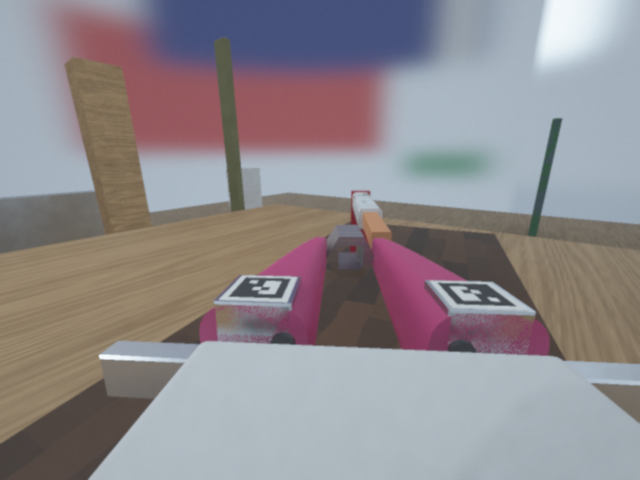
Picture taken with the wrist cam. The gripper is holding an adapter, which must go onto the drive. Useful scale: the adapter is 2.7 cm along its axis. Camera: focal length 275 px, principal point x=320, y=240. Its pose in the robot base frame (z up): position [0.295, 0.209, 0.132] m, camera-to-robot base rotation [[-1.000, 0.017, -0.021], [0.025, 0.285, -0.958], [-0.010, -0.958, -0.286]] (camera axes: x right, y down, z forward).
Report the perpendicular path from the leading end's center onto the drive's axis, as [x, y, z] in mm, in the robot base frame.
[-22.6, 2.1, -0.7]

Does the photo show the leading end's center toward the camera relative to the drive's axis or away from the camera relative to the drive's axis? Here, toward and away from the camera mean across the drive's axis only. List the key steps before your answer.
Leading end at x=346, y=242, drive at x=381, y=241
Gap along the axis ≈ 5.8 mm
Pushed straight on, it lands at x=345, y=240
Its miss has a component of 11.1 px toward the camera
Scale that way ≈ 1.48 px/mm
Offset = 11.1 / 1.48 = 7.5 mm
Final answer: toward

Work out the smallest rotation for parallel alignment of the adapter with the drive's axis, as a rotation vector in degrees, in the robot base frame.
[0, 0, -4]

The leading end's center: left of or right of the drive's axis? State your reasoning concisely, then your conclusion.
Leading end at x=346, y=242, drive at x=381, y=241
Gap along the axis ≈ 5.8 mm
Pushed straight on, it lands at x=345, y=240
Its miss has a component of 33.6 px left
Scale that way ≈ 1.57 px/mm
Offset = 33.6 / 1.57 = 21.4 mm
Final answer: left

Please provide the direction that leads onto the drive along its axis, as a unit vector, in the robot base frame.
[-0.09, -1.00, 0.00]

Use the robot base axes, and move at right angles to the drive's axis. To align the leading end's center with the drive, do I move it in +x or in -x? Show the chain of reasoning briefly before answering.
Move right ≈ 21.4 mm, along [-0.95, 0.09, 0.30]
Move away from the camera ≈ 7.5 mm, along [-0.30, 0.03, -0.95]
x: 21.4 × -0.95 + 7.5 × -0.3 = -22.6 mm
Final answer: -x
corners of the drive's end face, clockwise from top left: x=371, y=231, x=391, y=232, x=390, y=251, x=370, y=250
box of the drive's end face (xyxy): [370, 231, 391, 251]
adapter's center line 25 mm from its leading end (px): x=350, y=256
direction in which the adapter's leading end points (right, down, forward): [0.00, -0.28, 0.96]
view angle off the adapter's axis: 18°
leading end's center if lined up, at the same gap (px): x=382, y=244
